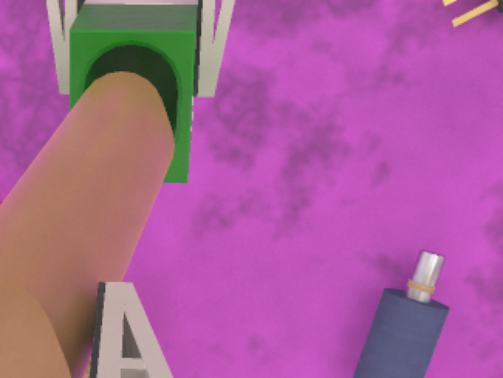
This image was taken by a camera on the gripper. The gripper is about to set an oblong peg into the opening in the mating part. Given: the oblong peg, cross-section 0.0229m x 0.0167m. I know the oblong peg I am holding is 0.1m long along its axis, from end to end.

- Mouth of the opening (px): [129, 108]
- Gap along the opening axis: 7.0 mm
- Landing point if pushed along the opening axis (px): [129, 119]
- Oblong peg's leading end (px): [126, 129]
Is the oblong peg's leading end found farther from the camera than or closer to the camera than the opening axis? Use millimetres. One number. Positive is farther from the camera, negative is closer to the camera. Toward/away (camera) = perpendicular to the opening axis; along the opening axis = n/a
2.1
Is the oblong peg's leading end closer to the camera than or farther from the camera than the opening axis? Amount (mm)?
Farther, 2.1 mm
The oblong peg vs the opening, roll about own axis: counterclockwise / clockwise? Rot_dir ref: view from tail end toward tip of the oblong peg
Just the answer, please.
Counterclockwise
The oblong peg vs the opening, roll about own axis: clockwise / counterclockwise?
Counterclockwise
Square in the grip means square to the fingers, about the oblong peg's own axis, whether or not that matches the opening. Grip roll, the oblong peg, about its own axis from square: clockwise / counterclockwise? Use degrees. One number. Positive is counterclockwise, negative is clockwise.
20.5
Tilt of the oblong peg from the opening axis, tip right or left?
Right
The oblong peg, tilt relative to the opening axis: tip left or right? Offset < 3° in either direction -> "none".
Right
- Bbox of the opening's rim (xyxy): [82, 46, 177, 168]
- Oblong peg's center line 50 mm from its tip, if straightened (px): [104, 220]
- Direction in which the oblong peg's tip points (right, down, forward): [0.25, -0.46, 0.86]
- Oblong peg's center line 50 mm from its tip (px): [77, 218]
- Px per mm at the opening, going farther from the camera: 5.0
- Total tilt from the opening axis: 5.0°
